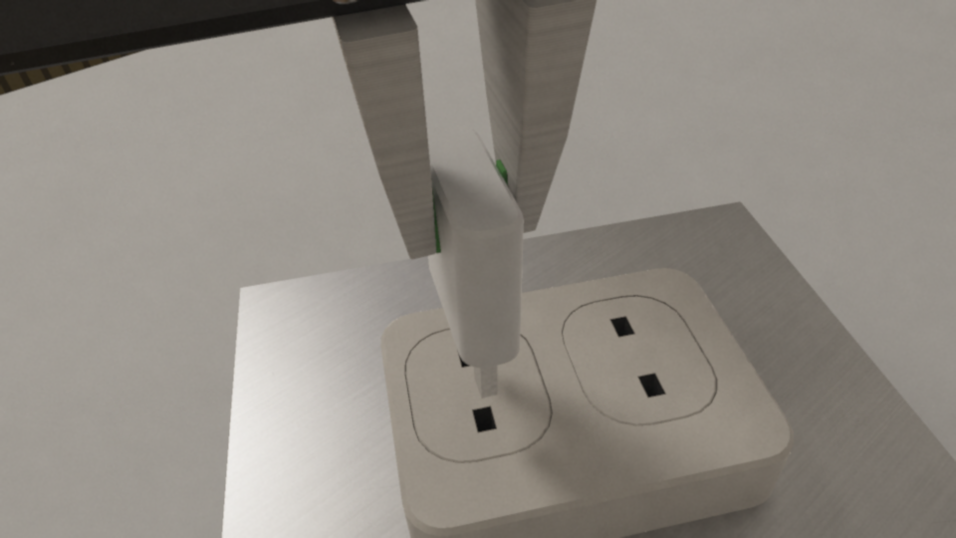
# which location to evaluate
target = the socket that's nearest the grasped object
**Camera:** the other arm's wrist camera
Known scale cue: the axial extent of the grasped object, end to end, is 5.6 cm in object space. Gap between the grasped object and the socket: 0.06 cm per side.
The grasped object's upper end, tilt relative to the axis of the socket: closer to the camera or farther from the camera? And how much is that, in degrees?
0 deg

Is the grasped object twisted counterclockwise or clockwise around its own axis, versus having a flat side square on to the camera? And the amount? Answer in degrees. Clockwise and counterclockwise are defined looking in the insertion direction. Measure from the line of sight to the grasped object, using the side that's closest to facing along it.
Counterclockwise, 14 deg

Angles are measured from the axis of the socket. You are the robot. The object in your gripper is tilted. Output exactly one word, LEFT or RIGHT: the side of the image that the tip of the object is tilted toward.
LEFT

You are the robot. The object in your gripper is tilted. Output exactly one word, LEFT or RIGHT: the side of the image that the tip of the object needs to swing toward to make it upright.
RIGHT

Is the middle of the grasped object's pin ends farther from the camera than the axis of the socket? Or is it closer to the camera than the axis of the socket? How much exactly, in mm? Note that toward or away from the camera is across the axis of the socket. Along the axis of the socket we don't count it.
Closer, 1.6 mm

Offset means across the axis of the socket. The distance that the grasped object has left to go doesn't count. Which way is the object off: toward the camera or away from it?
Toward the camera, 1.6 mm.

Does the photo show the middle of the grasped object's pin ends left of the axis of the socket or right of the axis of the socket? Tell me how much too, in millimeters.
Right, 0.1 mm

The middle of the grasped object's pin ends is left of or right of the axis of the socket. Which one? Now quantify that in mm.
Right, 0.1 mm

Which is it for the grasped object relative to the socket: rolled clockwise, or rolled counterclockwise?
Counterclockwise

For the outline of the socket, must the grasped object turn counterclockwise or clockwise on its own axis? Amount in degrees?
Clockwise, 4 deg

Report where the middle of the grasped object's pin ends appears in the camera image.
[473, 355]

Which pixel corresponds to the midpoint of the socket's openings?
[475, 386]

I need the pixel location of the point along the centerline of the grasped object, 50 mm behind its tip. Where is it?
[467, 196]

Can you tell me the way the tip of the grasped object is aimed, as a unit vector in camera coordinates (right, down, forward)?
[0.02, 0.74, 0.67]

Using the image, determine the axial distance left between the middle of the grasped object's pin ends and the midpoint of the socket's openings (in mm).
14.9 mm

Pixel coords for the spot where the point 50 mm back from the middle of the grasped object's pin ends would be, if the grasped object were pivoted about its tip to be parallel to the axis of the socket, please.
[460, 197]

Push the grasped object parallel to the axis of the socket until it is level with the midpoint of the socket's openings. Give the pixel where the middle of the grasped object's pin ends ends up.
[476, 390]
